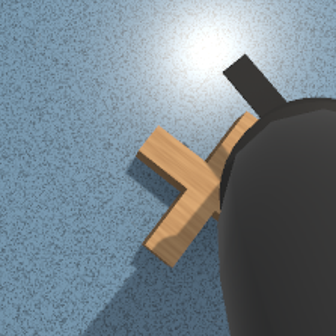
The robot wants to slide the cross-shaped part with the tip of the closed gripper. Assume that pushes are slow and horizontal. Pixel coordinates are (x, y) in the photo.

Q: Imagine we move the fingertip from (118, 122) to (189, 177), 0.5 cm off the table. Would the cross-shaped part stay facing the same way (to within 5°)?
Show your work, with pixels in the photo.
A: In the photo, it goes mostly right.
The center of mass is at (206, 188).
The push's line passes through the center of mass.
Pushing right, through the center of mass, slides it with almost no turn.
Answer: Yes.
